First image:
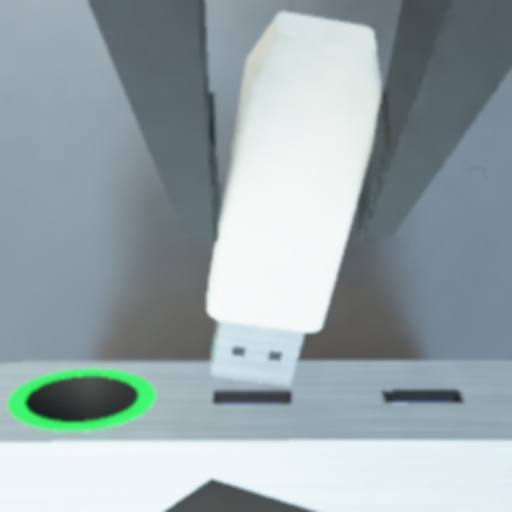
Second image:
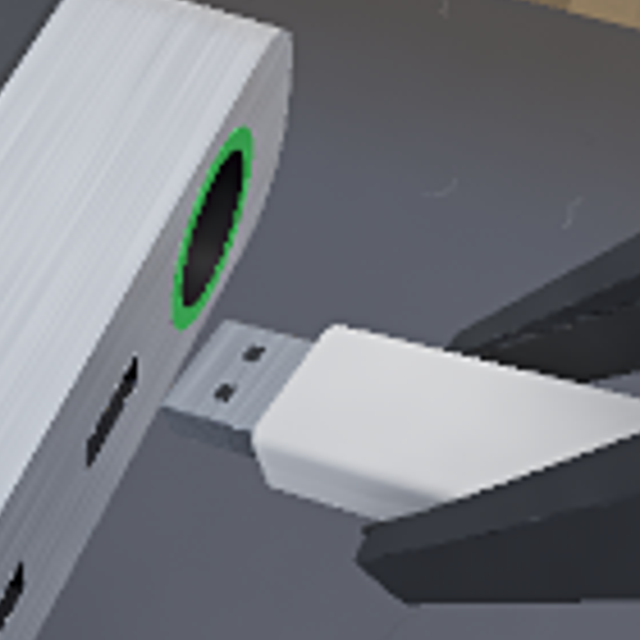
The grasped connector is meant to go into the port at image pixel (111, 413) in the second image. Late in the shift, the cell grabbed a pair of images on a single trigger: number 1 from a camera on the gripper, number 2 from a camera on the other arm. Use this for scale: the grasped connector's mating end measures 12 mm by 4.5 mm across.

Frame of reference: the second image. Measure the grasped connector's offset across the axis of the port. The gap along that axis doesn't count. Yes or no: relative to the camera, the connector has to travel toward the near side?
No
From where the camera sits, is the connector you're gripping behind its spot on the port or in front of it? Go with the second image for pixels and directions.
In front
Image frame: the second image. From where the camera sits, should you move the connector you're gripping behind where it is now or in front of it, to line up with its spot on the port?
Behind
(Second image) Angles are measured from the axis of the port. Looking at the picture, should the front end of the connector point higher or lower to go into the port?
higher
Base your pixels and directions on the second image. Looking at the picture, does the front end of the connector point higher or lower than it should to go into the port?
lower
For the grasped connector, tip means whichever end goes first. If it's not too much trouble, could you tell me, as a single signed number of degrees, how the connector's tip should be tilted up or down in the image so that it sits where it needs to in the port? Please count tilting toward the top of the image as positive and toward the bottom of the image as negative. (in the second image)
+3°
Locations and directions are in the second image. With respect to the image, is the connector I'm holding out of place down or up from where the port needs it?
up
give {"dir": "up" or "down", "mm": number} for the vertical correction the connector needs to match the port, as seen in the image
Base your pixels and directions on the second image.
{"dir": "down", "mm": 6.4}
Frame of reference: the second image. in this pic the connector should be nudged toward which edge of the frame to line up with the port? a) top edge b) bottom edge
b
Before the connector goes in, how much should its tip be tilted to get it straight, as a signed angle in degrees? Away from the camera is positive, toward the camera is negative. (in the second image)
-22°
